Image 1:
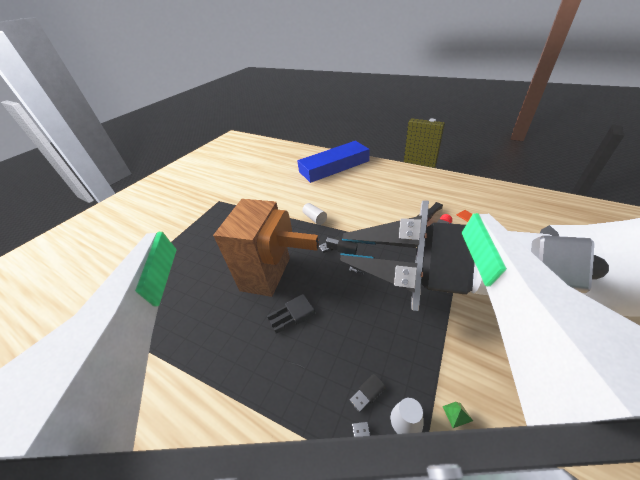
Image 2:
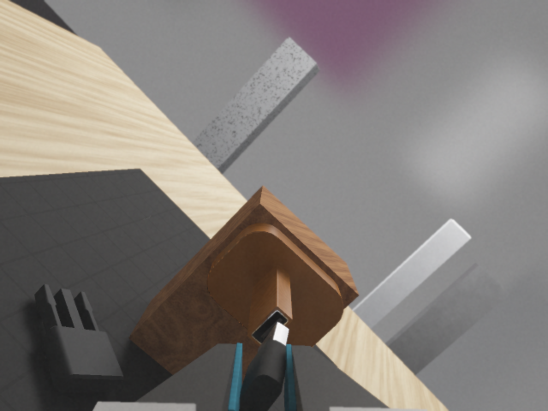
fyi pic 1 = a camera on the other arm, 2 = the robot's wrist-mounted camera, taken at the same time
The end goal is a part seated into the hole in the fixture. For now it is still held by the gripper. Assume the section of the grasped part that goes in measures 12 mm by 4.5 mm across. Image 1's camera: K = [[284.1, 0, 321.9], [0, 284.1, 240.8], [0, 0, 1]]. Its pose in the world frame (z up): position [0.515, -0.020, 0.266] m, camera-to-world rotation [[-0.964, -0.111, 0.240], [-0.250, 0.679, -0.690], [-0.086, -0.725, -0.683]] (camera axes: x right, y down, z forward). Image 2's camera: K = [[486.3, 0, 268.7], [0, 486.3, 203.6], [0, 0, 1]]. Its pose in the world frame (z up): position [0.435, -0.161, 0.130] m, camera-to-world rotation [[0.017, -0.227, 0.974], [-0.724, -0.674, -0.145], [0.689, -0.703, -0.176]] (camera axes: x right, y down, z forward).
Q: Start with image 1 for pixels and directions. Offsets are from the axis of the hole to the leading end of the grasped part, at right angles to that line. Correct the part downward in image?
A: Yes
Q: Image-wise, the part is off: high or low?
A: High
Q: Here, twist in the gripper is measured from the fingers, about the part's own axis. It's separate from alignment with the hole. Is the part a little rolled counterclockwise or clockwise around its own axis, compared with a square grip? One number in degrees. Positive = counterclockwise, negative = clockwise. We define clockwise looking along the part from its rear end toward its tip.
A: -30
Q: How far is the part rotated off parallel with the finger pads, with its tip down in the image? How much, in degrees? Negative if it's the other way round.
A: -8
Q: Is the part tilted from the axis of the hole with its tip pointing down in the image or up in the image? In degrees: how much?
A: 7 degrees up
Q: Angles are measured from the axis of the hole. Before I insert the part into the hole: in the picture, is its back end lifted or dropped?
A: Dropped
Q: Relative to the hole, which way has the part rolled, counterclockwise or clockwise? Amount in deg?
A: 12 degrees counterclockwise
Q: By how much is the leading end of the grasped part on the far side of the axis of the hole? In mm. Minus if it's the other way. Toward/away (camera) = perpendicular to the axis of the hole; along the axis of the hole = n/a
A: -1.1
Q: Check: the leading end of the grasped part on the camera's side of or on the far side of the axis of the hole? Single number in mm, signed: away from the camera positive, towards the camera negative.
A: -1.1
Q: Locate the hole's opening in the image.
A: x=317, y=242
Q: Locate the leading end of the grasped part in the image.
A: x=326, y=242
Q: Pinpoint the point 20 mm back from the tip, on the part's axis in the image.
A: x=346, y=247
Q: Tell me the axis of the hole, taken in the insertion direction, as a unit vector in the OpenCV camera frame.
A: [-0.96, -0.11, 0.24]
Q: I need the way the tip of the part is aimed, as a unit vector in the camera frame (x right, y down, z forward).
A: [-0.95, -0.23, 0.21]
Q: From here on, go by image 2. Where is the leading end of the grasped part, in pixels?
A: x=273, y=338
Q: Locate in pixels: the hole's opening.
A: x=269, y=327
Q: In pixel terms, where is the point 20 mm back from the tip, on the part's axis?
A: x=264, y=375
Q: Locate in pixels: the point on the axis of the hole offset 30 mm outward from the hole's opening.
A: x=268, y=378
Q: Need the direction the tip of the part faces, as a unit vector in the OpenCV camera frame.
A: [0.14, -0.26, 0.96]
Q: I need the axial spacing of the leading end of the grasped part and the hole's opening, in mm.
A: 9.7
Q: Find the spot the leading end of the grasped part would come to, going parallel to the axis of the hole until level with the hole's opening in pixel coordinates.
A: x=273, y=324
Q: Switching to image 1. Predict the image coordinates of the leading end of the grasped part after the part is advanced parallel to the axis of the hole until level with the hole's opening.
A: x=317, y=241
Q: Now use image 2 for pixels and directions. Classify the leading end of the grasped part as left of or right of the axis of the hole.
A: Right
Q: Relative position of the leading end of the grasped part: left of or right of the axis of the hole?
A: Right
